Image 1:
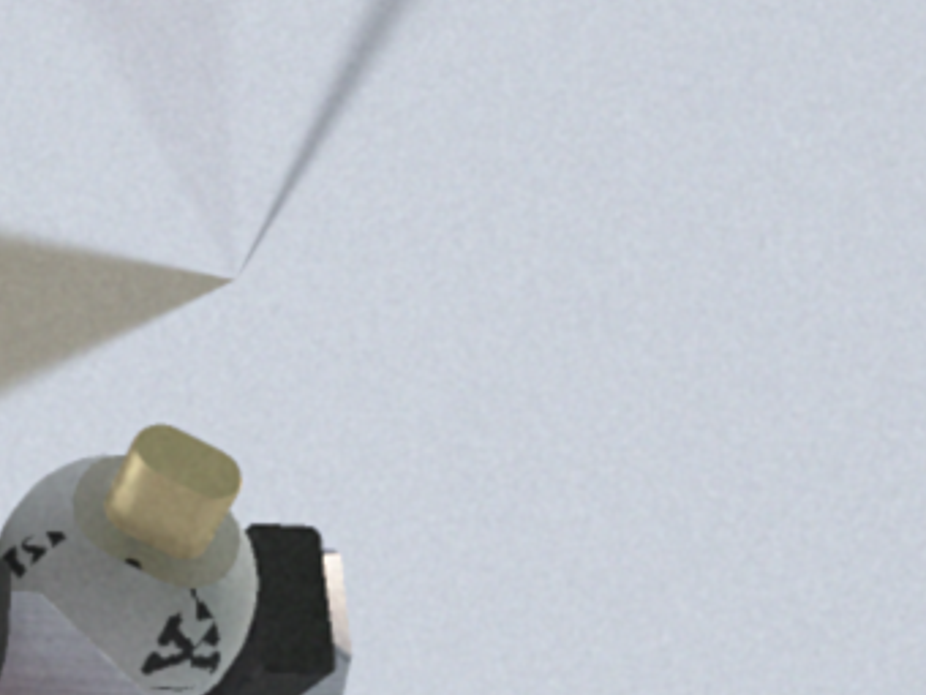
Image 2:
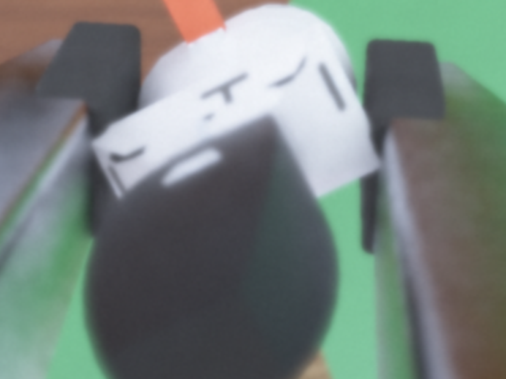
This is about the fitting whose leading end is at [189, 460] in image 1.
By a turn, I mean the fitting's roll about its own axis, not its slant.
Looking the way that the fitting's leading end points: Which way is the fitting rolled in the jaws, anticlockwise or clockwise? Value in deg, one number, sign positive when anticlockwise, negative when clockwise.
30
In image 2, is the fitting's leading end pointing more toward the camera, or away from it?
Away
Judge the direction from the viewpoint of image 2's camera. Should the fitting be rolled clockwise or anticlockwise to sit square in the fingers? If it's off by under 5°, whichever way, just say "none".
Clockwise
